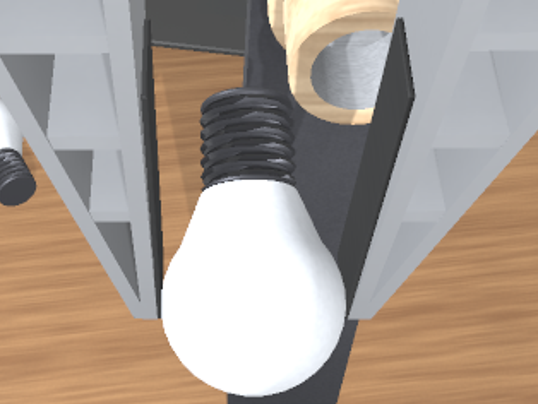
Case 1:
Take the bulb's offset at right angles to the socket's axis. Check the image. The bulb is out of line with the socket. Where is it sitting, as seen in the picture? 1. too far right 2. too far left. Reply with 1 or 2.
2
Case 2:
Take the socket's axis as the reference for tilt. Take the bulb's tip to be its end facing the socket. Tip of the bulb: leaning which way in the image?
Right
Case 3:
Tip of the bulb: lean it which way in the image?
Left
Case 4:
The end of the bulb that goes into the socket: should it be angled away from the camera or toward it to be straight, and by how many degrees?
Away from the camera, 22°
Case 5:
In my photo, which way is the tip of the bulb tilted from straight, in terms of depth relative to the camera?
Toward the camera
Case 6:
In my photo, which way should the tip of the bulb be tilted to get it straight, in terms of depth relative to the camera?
Away from the camera
